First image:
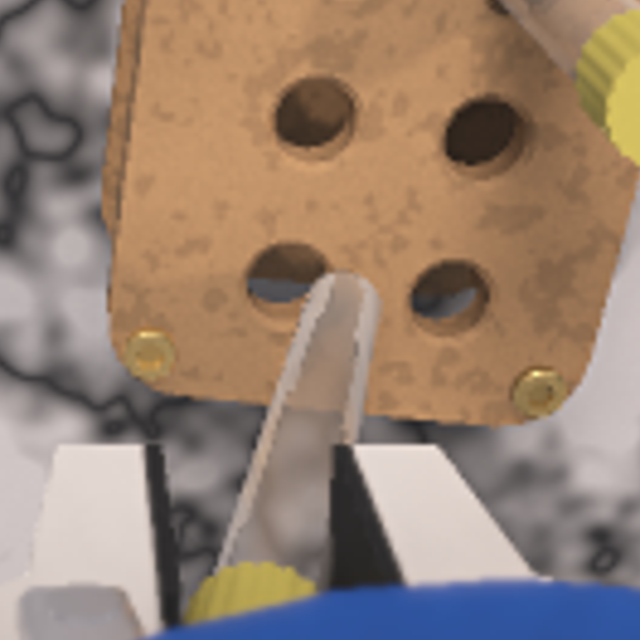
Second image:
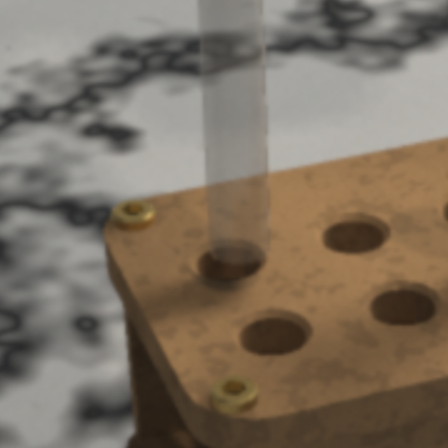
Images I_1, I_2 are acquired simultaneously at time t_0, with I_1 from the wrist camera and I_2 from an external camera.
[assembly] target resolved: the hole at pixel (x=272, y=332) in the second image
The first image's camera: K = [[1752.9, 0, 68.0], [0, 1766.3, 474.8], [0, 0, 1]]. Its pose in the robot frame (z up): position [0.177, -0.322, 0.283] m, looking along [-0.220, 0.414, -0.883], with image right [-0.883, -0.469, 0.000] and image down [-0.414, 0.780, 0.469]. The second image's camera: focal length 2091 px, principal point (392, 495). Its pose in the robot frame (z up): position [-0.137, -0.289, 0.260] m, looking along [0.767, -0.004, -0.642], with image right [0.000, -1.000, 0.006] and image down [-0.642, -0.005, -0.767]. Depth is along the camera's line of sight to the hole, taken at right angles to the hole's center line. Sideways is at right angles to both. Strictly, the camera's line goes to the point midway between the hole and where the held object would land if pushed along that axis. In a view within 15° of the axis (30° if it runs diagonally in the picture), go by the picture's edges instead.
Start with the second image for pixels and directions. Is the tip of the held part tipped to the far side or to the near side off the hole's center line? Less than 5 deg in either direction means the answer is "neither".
Near side
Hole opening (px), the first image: (450, 303)
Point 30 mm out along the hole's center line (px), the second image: (264, 142)
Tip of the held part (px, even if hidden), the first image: (343, 306)
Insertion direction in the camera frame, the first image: [0.00, -0.47, 0.88]
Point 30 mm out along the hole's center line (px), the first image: (507, 416)
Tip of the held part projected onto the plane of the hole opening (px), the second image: (241, 280)
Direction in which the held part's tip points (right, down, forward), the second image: [0.00, 0.90, 0.44]
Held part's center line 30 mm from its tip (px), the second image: (232, 44)
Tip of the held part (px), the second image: (240, 254)
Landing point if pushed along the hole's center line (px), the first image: (337, 291)
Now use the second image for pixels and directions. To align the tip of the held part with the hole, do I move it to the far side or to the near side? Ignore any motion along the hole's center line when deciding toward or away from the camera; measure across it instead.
Near side
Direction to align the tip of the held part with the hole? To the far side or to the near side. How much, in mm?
Near side, 12.9 mm
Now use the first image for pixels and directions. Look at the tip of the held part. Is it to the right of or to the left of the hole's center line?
Left
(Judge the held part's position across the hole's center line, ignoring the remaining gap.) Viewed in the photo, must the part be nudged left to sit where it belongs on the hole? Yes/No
No
